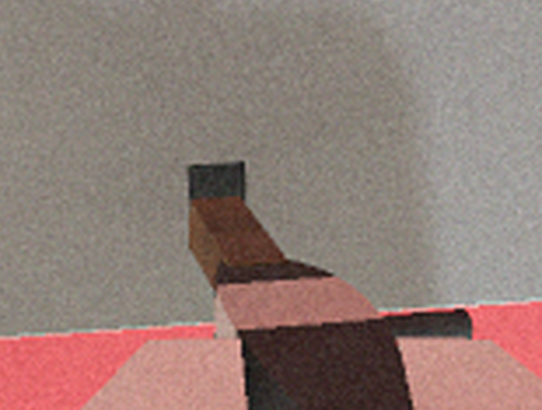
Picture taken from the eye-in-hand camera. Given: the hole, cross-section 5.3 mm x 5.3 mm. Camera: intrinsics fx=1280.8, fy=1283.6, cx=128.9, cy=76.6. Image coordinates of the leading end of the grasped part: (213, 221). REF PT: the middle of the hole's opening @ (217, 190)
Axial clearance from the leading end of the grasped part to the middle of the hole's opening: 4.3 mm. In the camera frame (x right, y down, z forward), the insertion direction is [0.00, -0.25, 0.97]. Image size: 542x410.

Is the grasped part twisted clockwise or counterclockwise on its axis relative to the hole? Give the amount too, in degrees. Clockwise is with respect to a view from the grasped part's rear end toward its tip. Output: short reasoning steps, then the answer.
Across its tip, its midline runs from (188, 222) to (238, 219)
Matched to the hole, that would run from (189, 224) to (238, 217)
So it's rolled about 4° clockwise
Answer: 4 degrees clockwise
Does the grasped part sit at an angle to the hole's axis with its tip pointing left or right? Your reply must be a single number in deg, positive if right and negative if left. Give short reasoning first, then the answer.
Tip at (213, 221)
30 mm back along its center line: (317, 377)
If it were straight, that would be at (242, 379)
The difference has a component of 74.0 px right
At about 14.65 px/mm, that's 74.0 / 14.65 = 5.1 mm
Its rear end leans asin(5.1 / 30) = 10° that way, so its tip points left
Answer: -10
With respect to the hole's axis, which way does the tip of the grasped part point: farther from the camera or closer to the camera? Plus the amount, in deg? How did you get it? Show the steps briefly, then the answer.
Tip at (213, 221)
30 mm back along its center line: (317, 377)
If it were straight, that would be at (242, 379)
The difference has a component of 14.9 px farther from the camera
At about 13.28 px/mm, that's 14.9 / 13.28 = 1.1 mm
Its rear end leans asin(1.1 / 30) = 2° that way, so its tip points closer to the camera
Answer: 2 degrees closer
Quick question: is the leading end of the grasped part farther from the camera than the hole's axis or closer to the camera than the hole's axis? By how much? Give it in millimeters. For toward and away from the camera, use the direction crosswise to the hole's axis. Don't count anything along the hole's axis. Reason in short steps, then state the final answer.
Tip at (213, 221), hole at (217, 190)
Gap along the axis ≈ 4.3 mm
Pushed straight in, it lands at (210, 204)
Its miss has a component of 12.3 px farther from the camera
Scale that way ≈ 10.05 px/mm
Offset = 12.3 / 10.05 = 1.2 mm
Answer: 1.2 mm farther
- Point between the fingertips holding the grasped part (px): (315, 358)
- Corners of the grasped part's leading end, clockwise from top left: (189, 198), (239, 195), (238, 243), (188, 246)
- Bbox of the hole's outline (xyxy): [187, 162, 247, 219]
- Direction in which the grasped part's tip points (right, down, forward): [-0.17, -0.25, 0.95]
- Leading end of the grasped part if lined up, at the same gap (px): (220, 206)
